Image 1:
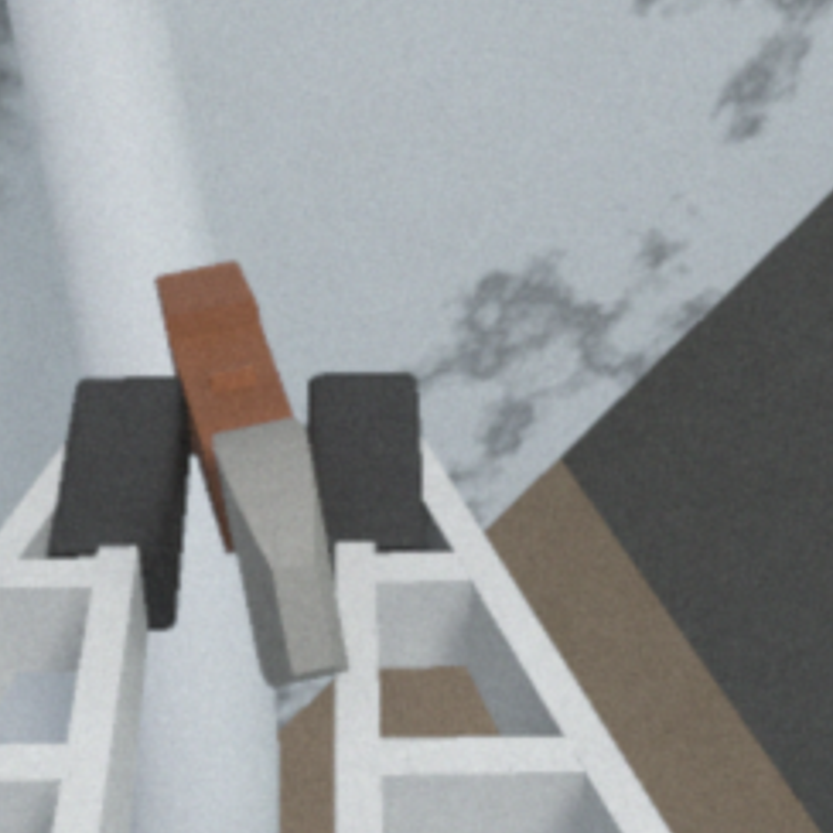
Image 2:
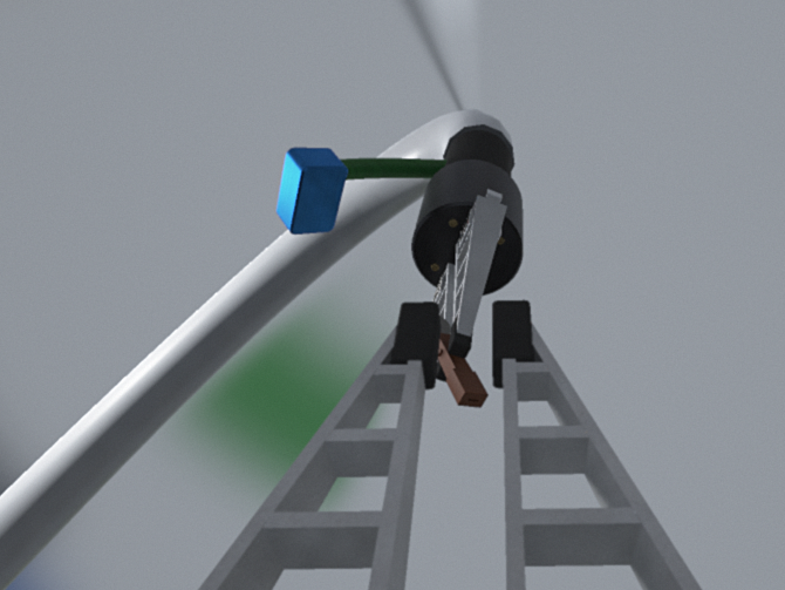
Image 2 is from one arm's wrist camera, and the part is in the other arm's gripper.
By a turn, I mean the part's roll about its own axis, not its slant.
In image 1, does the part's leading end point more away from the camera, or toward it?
Away
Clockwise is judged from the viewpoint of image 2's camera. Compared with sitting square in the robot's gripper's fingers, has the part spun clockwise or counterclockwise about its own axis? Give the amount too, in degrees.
Clockwise, 9°
